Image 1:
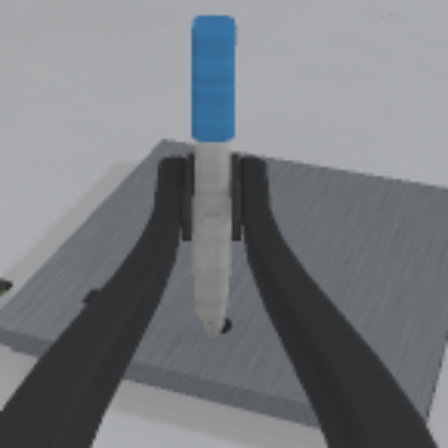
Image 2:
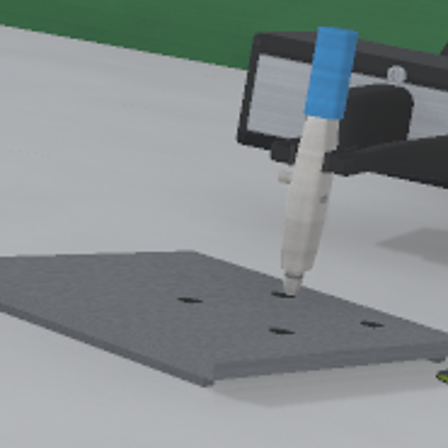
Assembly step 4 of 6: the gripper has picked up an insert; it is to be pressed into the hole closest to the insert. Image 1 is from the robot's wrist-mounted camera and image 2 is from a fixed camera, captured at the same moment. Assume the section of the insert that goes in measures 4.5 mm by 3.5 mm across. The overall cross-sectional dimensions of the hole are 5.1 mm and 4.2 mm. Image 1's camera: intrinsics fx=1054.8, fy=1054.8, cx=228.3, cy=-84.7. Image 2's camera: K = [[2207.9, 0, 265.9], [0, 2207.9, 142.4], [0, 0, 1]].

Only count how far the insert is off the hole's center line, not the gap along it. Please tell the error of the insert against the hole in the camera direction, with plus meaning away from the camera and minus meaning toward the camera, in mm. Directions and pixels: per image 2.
+2.1 mm
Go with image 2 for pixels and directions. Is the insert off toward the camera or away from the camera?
away from the camera
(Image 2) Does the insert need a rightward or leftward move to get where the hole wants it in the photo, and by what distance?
Leftward, 1.8 mm
